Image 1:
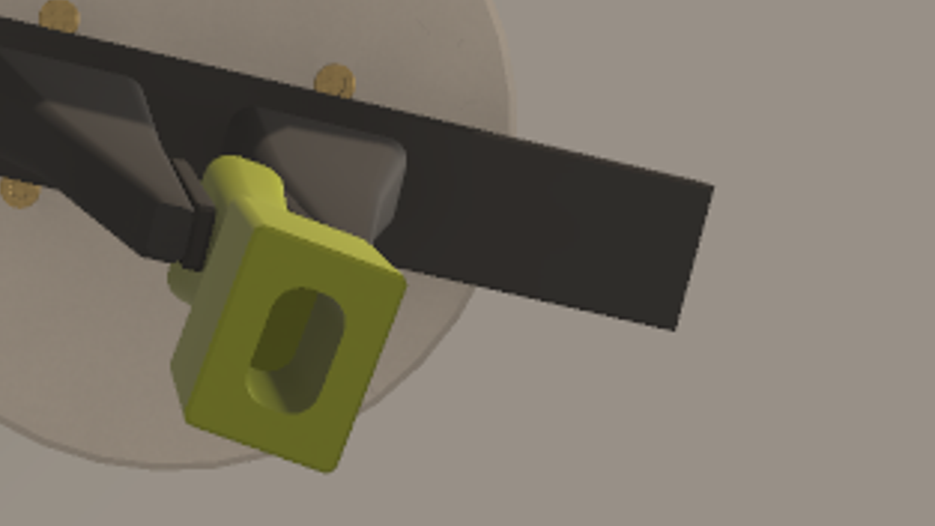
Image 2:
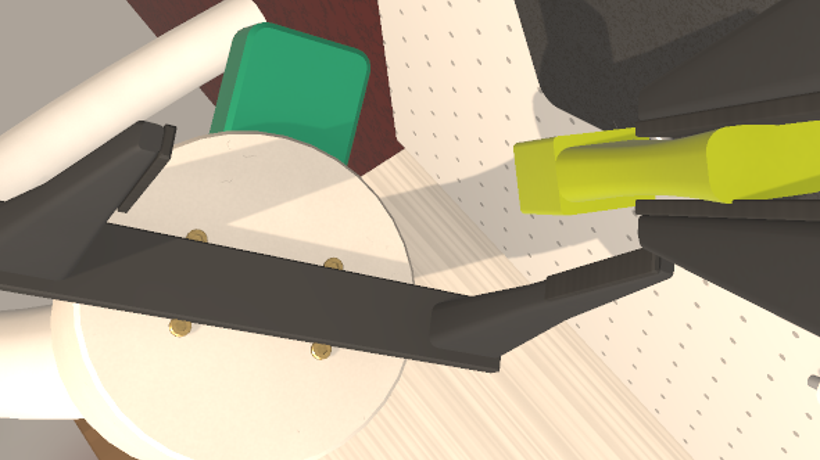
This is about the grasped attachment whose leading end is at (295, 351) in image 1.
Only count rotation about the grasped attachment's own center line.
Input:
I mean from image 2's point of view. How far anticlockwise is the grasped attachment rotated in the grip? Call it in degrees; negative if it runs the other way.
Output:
7

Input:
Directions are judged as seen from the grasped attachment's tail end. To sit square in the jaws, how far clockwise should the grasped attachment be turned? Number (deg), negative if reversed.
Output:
7

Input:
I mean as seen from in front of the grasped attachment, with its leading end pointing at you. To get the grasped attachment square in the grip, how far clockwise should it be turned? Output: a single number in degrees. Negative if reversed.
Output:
-7
